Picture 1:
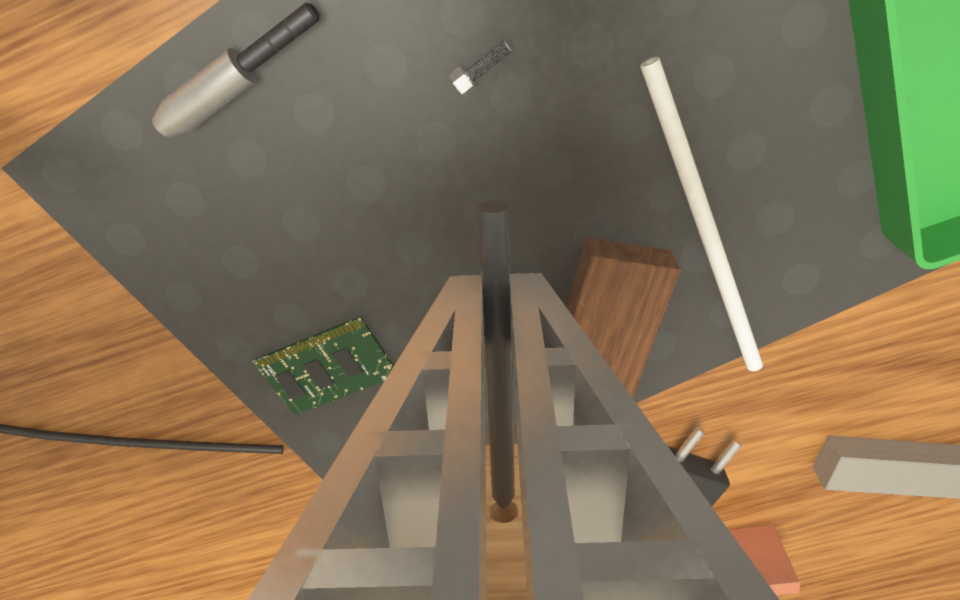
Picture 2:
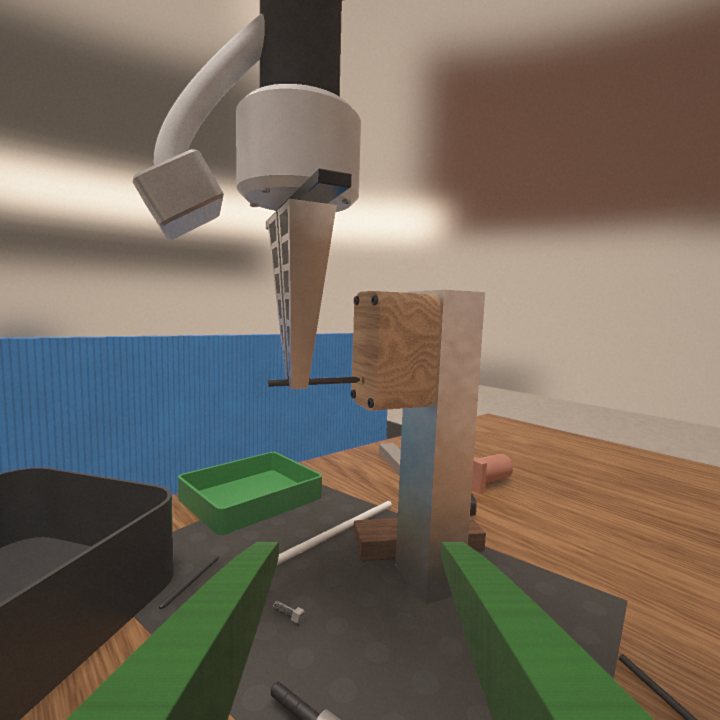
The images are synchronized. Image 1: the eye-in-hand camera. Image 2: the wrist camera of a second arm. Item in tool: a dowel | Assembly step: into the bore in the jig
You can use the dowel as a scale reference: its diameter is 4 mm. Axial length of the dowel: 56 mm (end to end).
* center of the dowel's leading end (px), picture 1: (503, 503)
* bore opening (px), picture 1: (503, 510)
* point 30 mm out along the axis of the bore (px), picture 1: (498, 376)
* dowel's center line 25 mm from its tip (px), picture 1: (499, 391)
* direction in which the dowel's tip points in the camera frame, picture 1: [0.04, 0.86, 0.52]
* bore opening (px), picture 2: (362, 380)
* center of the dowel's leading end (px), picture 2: (359, 379)
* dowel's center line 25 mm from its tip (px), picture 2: (320, 381)
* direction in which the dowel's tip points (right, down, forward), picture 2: [0.92, -0.02, 0.39]
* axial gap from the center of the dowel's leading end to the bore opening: 2.4 mm
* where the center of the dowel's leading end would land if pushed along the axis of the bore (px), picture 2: (362, 379)
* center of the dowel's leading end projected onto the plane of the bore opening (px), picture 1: (503, 513)
